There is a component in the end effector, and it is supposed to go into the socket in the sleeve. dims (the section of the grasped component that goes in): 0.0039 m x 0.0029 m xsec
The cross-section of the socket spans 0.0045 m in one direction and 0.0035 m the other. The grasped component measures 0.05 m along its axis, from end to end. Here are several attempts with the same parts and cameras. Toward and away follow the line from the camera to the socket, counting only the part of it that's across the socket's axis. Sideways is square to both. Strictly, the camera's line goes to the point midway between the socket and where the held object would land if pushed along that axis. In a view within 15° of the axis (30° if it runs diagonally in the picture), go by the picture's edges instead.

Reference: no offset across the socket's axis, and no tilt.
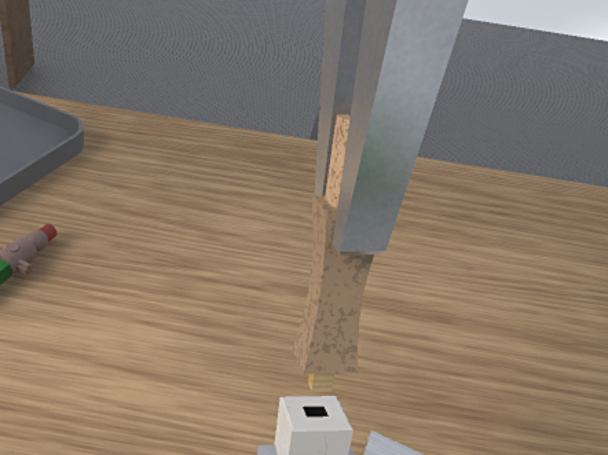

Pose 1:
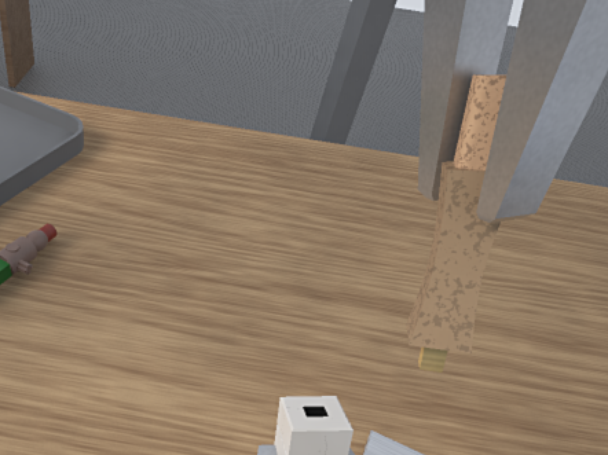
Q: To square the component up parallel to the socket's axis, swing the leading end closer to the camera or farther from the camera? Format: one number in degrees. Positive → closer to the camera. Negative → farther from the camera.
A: -2.1

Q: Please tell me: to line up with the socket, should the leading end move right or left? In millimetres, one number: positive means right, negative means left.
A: -18.7

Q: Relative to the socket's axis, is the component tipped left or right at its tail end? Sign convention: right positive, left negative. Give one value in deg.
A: -1.4

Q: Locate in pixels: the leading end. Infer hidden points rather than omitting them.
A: (429, 367)

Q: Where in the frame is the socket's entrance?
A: (315, 411)

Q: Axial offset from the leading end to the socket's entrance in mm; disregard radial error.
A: 11.7 mm

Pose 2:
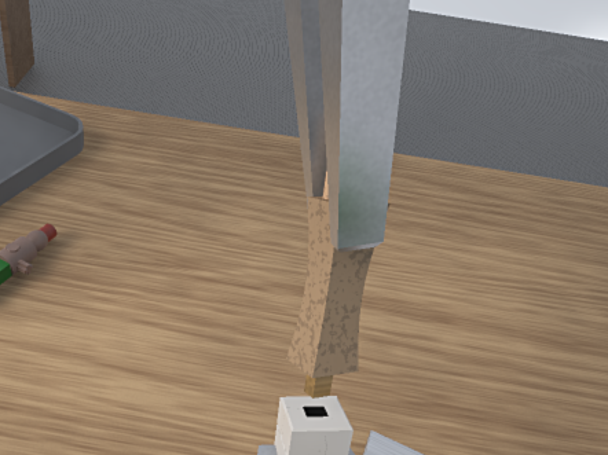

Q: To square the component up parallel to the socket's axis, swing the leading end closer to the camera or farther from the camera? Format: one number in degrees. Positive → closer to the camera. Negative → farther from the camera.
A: -8.4

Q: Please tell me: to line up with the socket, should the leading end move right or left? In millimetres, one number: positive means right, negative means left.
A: 0.3

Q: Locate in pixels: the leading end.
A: (316, 393)

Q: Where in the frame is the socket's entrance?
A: (315, 411)

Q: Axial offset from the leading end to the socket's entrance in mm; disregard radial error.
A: 5.9 mm

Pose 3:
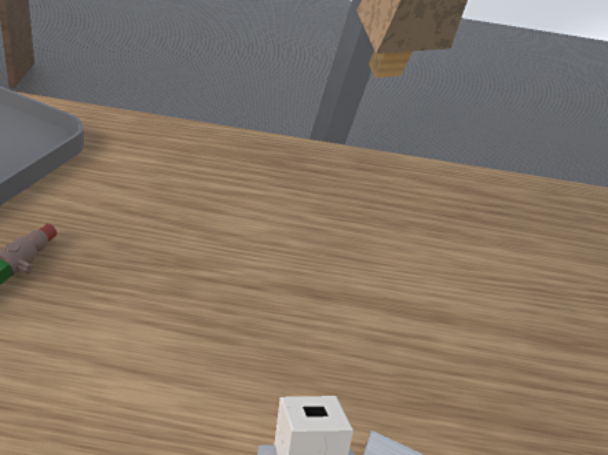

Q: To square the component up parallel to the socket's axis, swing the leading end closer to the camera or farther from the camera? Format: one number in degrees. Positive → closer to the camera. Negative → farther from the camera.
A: 32.7

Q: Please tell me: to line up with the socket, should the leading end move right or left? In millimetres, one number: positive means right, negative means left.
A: -1.8

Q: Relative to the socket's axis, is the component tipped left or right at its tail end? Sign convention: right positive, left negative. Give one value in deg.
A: 12.4

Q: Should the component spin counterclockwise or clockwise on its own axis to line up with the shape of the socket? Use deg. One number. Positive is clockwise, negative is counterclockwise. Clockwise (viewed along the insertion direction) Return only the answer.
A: 6.6

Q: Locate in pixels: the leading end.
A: (384, 70)

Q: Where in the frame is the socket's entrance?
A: (315, 411)

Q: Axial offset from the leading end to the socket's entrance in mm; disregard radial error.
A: 62.3 mm

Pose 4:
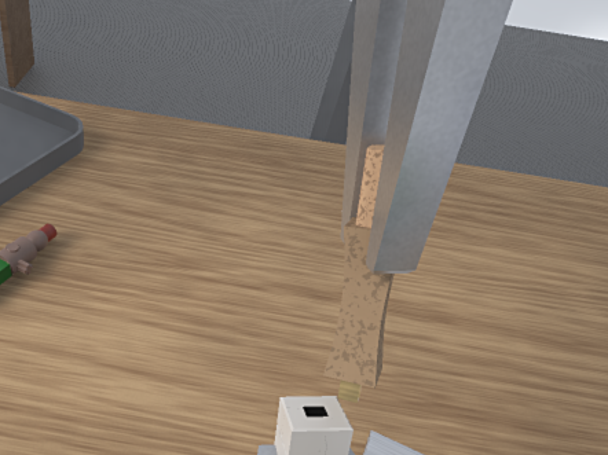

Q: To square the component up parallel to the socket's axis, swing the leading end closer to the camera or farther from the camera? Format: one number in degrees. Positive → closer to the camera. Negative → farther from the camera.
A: -2.9

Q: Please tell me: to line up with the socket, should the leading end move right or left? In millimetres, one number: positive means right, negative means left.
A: -6.0

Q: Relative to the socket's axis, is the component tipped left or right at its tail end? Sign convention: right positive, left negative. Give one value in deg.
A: -1.3

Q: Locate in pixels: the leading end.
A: (348, 397)

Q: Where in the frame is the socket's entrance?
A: (315, 411)

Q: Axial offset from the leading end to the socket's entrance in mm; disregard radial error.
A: 0.3 mm

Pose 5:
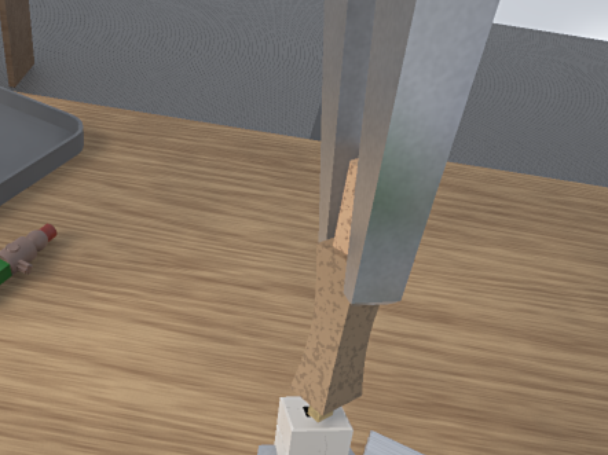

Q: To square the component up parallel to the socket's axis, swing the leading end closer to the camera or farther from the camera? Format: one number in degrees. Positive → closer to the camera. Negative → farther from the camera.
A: 7.1

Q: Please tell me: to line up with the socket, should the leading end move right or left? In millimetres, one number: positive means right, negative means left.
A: -1.0

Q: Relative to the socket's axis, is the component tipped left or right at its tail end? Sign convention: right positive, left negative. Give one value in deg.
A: 2.7

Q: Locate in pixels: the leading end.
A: (320, 414)

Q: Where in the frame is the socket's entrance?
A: (315, 411)

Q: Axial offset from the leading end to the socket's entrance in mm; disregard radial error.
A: 1.6 mm

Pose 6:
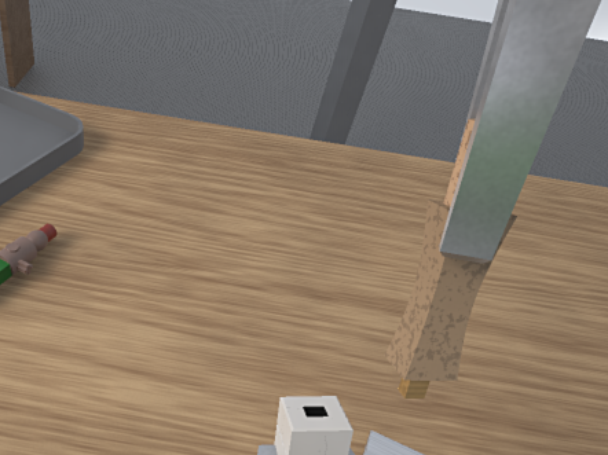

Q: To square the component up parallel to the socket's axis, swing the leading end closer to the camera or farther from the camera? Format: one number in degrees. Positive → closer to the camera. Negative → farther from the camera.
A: -2.2

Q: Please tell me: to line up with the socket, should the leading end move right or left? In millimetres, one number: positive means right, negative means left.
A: -16.7

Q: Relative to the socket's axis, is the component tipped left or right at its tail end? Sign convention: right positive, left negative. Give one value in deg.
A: 2.3

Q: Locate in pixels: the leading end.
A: (410, 394)

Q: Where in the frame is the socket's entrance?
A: (315, 411)

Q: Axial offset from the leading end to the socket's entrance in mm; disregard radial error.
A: 5.5 mm
